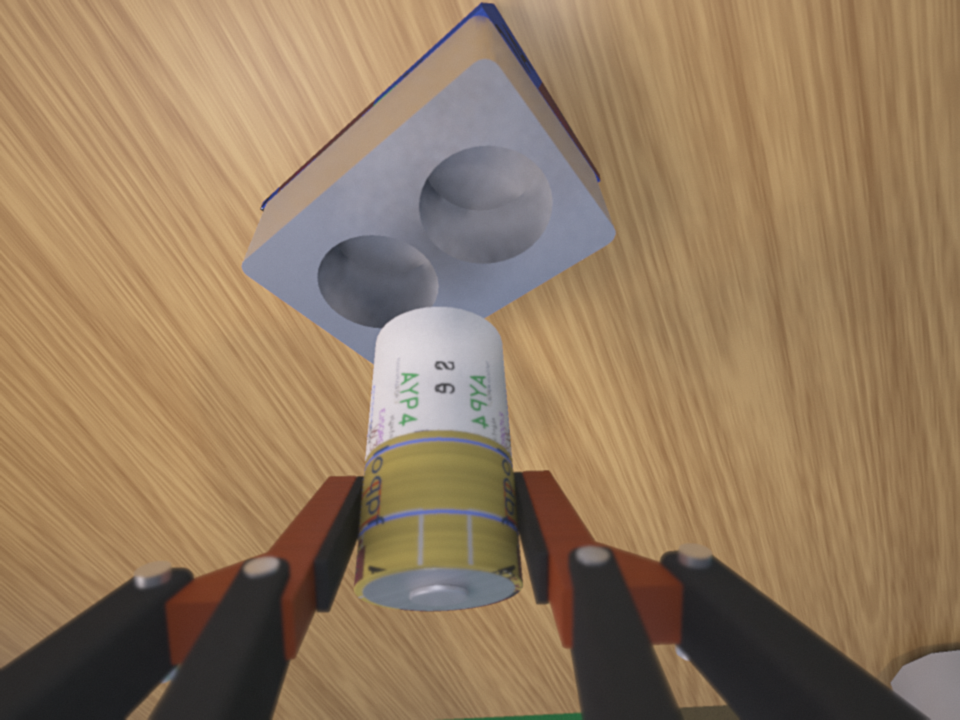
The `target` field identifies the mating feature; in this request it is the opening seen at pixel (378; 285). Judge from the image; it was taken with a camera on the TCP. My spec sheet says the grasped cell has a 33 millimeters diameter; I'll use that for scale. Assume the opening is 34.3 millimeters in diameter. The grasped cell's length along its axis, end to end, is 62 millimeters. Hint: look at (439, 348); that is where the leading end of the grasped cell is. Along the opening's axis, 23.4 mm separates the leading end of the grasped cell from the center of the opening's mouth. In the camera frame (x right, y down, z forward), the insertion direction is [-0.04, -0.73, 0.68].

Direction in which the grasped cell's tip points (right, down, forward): [-0.04, -0.80, 0.60]
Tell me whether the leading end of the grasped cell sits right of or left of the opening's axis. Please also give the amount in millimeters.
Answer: Right, 17.8 mm
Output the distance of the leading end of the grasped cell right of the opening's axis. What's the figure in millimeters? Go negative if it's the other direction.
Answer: +17.8
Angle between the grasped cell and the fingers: 45°
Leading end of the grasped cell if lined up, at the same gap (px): (371, 343)
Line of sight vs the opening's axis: 40°
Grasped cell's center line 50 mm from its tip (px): (439, 536)
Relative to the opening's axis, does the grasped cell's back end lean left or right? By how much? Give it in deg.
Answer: Right, 1°
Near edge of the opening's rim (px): (379, 235)
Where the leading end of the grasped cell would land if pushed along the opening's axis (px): (440, 290)
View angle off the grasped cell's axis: 52°
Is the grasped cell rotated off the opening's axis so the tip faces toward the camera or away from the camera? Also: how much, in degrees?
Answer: Toward, 5°
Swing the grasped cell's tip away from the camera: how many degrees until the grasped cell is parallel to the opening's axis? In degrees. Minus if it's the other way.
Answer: +5
